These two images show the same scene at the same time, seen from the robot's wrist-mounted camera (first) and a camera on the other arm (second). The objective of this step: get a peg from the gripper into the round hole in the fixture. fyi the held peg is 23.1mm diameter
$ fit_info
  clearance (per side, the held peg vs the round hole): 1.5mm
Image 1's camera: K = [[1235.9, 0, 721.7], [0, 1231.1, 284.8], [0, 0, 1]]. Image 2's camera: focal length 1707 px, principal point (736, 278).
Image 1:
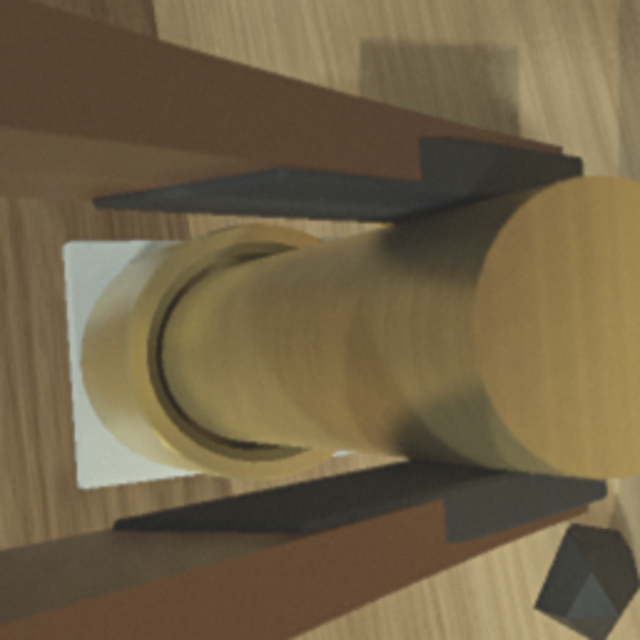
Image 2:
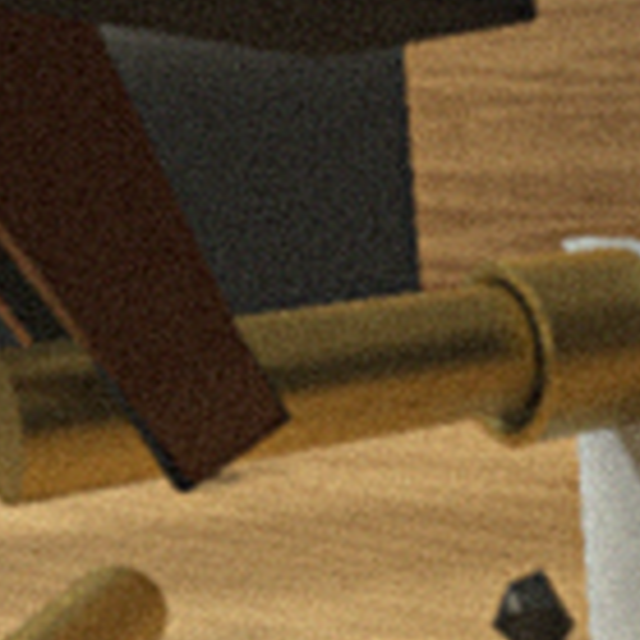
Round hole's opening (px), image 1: (265, 351)
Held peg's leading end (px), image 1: (257, 351)
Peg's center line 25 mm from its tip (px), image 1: (327, 346)
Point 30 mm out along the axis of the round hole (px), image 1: (352, 344)
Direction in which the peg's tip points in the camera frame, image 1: [-0.61, 0.07, 0.79]
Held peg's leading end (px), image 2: (498, 349)
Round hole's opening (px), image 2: (499, 355)
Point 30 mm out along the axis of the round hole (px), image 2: (344, 380)
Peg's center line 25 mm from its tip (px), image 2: (370, 369)
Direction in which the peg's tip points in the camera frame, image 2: [0.77, -0.11, 0.63]
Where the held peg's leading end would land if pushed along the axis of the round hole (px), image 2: (499, 348)
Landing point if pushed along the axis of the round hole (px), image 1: (256, 351)

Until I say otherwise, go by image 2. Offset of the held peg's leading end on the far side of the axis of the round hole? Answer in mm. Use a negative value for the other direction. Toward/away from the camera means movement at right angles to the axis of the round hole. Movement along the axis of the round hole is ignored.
0

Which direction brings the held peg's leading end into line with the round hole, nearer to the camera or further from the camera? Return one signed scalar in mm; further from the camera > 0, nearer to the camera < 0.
0

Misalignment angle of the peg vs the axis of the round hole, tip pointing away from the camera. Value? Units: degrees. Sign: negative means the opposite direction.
0
